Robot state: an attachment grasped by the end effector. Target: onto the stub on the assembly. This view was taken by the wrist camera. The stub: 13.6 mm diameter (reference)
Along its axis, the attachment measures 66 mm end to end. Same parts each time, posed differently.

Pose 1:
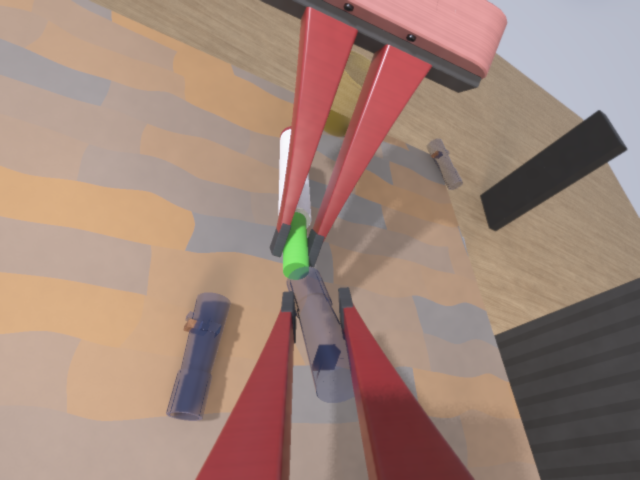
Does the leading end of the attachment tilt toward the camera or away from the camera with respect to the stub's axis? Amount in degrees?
away, 10°

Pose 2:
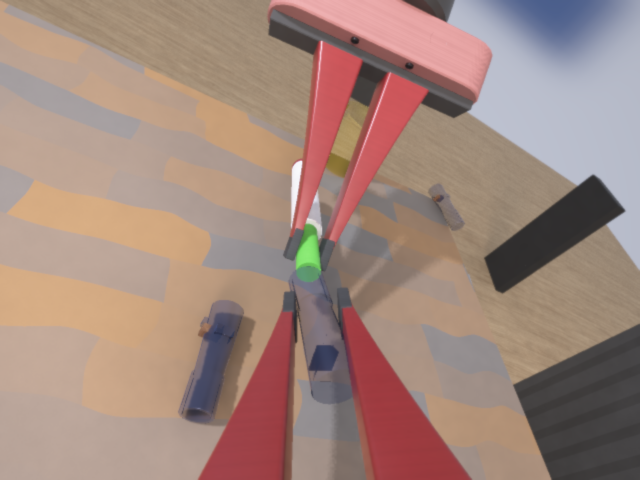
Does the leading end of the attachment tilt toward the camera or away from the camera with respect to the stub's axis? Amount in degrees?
0°
